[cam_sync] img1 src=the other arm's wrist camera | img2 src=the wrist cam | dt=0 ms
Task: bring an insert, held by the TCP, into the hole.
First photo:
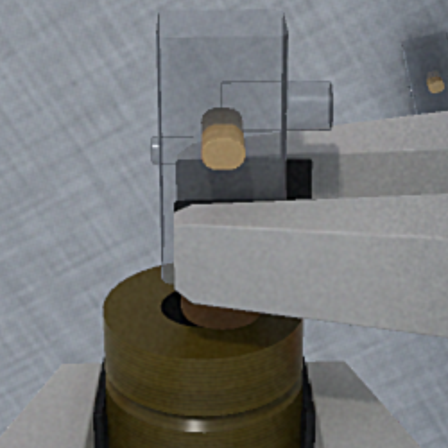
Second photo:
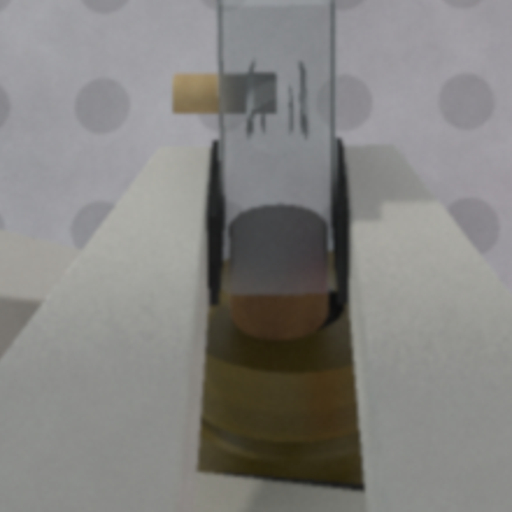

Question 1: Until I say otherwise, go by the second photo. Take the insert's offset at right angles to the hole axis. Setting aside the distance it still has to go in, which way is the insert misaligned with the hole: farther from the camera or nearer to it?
Nearer
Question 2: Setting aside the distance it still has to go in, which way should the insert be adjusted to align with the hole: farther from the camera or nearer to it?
Farther
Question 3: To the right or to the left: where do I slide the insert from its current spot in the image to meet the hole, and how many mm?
To the right, 1.4 mm
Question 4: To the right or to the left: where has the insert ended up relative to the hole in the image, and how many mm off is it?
To the left, 1.4 mm
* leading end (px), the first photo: (222,309)
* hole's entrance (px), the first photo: (203,305)
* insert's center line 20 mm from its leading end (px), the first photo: (221,136)
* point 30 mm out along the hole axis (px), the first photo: (200,41)
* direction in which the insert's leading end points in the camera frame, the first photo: [0.01, 0.93, 0.36]
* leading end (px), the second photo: (278,314)
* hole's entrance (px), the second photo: (294,305)
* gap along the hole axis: 0.3 mm
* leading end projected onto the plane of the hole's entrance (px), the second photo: (278,317)
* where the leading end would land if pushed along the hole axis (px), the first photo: (222,312)
